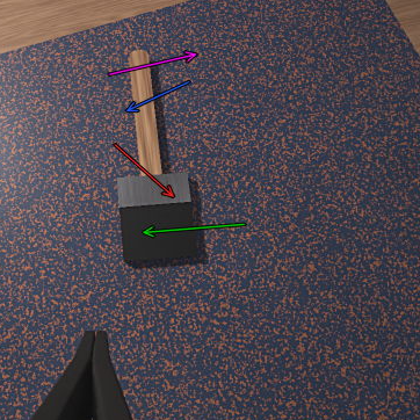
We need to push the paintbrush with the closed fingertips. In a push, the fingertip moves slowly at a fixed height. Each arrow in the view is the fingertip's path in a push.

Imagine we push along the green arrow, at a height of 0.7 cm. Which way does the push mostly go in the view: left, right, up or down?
left

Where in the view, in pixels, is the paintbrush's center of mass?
[151, 176]

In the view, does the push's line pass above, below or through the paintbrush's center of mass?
Below it

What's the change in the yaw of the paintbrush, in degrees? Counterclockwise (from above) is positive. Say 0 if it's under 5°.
-21
